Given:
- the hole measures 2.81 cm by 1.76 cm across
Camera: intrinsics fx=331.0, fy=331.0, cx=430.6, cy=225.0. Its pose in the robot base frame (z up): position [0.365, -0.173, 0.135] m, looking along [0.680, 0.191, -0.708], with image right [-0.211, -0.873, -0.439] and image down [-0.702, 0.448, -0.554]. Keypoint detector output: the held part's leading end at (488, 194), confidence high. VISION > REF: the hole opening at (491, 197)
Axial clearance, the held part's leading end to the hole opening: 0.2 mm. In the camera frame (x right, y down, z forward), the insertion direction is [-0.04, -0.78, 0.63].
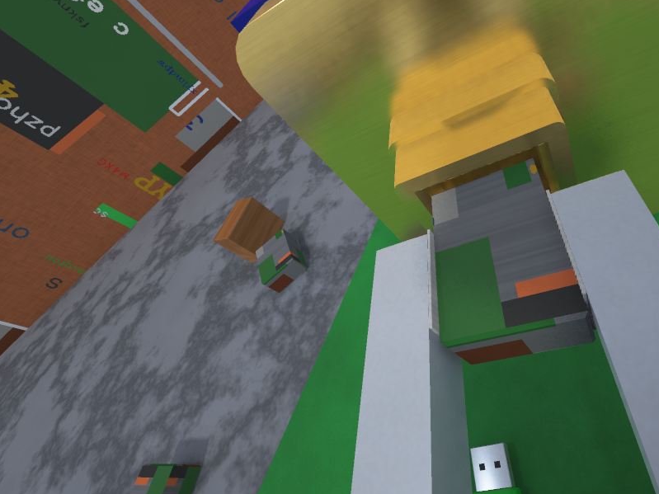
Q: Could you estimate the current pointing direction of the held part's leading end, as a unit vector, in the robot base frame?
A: [0.98, -0.19, 0.01]
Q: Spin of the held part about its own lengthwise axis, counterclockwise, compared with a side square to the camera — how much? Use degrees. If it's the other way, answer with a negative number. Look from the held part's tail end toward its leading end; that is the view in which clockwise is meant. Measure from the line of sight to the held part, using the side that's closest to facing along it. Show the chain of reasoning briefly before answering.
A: Across its leading end, its midline runs from (445, 209) to (535, 177)
Square to the camera, that would run from (443, 204) to (536, 183)
So it's rolled about 10° counterclockwise
So: 10
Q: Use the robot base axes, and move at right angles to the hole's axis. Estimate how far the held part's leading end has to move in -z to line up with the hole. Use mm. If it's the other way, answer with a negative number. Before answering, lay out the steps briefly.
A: Move right ≈ 0.4 mm, along [-0.19, -0.96, -0.18]
Move away from the camera ≈ 1.6 mm, along [0.04, 0.18, -0.98]
z: 0.4 × -0.18 + 1.6 × -0.98 = -1.6 mm
So: 1.6
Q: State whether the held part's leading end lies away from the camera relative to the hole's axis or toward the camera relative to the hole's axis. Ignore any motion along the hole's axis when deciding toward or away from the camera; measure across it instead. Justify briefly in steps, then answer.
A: Leading end at (488, 194), hole at (491, 197)
Gap along the axis ≈ 0.2 mm
Pushed straight in, it lands at (488, 193)
Its miss has a component of 4.4 px toward the camera
Scale that way ≈ 2.74 px/mm
Offset = 4.4 / 2.74 = 1.6 mm
So: toward
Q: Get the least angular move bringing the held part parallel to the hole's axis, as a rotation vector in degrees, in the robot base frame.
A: [0, 0, 0]
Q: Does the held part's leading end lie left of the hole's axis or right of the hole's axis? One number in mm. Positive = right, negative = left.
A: -0.4
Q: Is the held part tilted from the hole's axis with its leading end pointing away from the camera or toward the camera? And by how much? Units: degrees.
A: 0°
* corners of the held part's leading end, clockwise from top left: (435, 194), (529, 159), (541, 194), (455, 223)
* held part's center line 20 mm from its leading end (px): (503, 263)
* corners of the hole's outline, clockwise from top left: (424, 194), (540, 151), (554, 200), (453, 233)
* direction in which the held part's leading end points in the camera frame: [-0.04, -0.78, 0.63]
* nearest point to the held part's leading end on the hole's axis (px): (491, 198)
